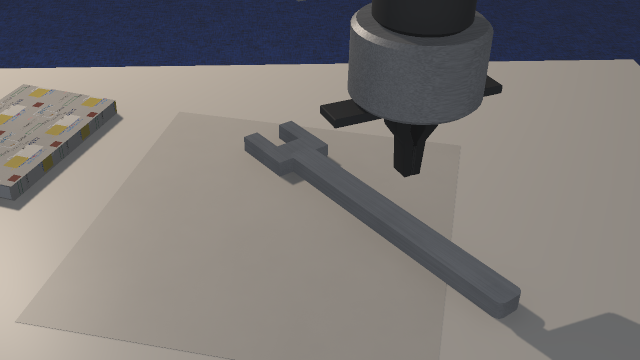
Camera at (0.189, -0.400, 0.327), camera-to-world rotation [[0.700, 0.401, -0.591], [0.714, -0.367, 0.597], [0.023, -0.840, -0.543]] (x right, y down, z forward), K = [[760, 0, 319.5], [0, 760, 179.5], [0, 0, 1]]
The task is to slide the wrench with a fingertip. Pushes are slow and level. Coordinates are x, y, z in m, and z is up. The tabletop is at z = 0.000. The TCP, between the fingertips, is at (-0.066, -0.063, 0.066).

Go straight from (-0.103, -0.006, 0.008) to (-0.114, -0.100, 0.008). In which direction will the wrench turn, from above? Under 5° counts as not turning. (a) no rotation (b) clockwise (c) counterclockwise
b
